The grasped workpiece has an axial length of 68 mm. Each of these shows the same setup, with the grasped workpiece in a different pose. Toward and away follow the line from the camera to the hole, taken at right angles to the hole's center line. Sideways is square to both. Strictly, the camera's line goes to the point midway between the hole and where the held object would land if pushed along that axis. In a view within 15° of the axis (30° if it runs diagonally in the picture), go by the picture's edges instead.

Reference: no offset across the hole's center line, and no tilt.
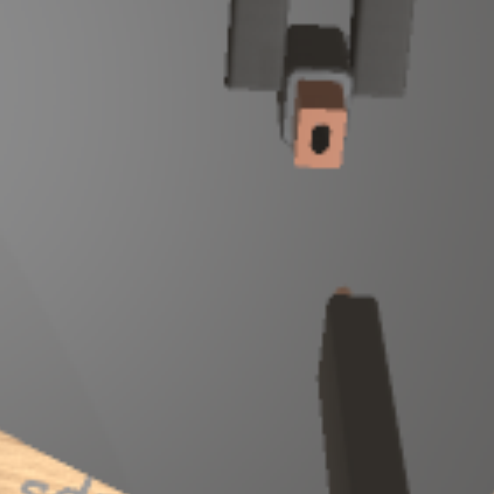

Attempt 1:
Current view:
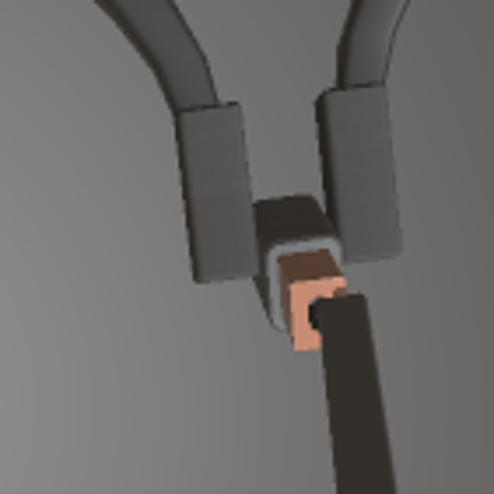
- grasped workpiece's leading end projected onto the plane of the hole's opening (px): (340, 297)

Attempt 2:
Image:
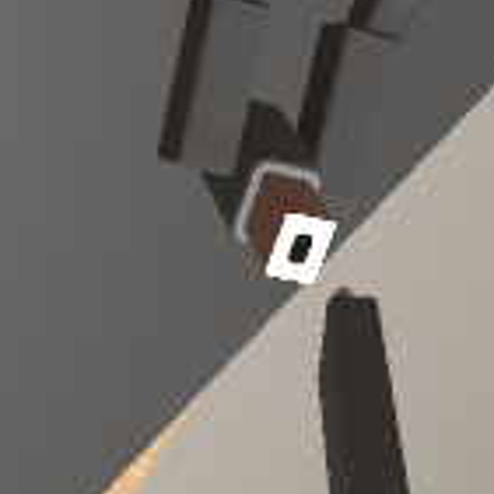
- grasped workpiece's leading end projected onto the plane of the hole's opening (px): (314, 252)

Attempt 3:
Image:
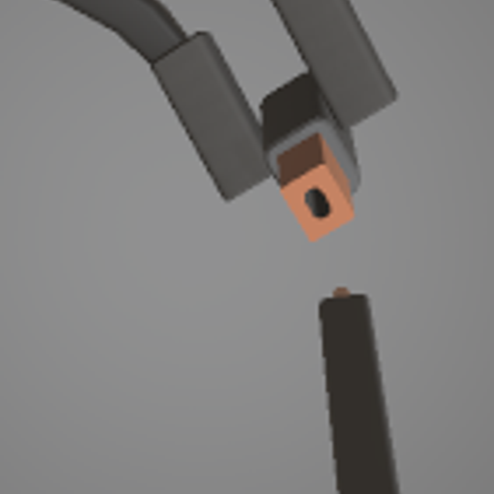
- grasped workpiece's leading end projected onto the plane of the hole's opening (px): (329, 222)

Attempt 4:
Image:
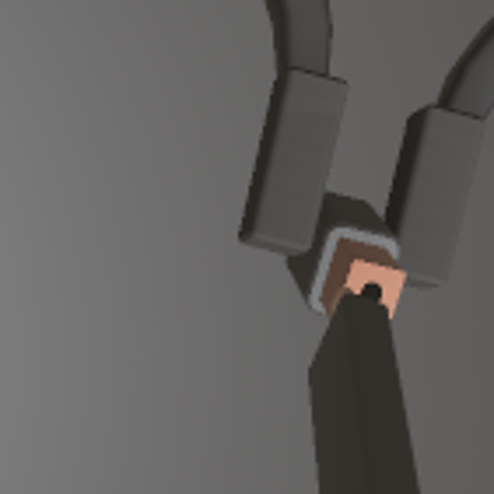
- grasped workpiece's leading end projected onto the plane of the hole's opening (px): (341, 299)

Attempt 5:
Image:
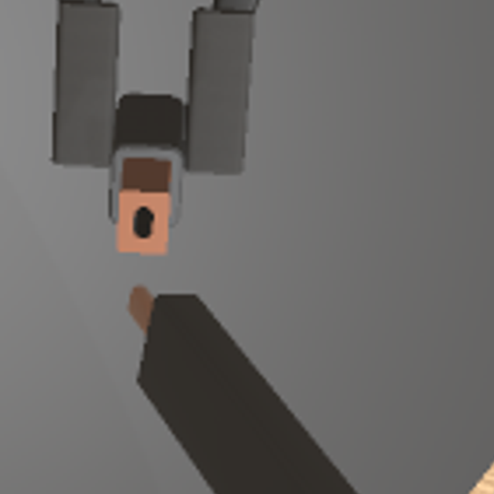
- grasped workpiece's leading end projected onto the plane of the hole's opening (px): (145, 197)

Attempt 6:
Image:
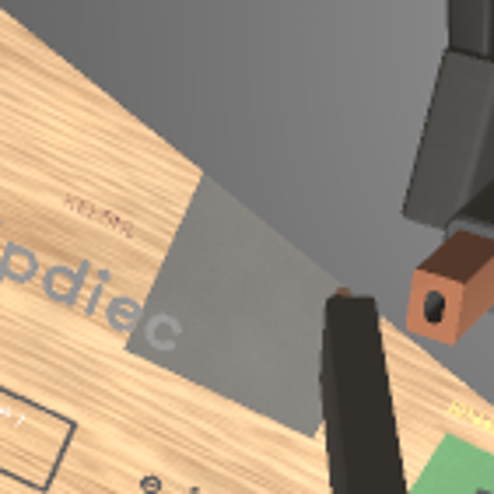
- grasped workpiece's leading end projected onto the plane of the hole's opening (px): (373, 273)

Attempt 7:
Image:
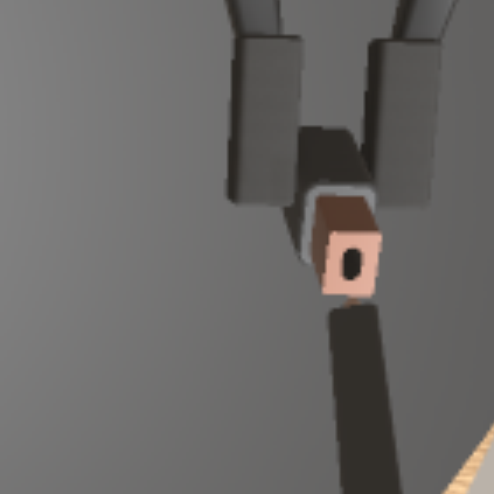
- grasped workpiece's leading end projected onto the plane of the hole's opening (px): (333, 256)
